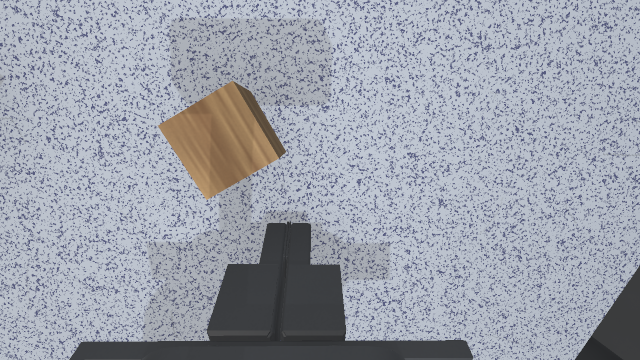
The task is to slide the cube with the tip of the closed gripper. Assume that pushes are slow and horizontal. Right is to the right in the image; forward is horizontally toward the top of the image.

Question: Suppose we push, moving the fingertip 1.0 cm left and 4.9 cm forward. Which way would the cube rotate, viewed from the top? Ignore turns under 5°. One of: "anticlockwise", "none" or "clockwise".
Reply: anticlockwise

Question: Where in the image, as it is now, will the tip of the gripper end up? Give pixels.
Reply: (265, 135)

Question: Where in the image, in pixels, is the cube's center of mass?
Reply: (230, 140)

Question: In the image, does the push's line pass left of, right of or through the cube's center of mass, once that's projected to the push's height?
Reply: Right of it
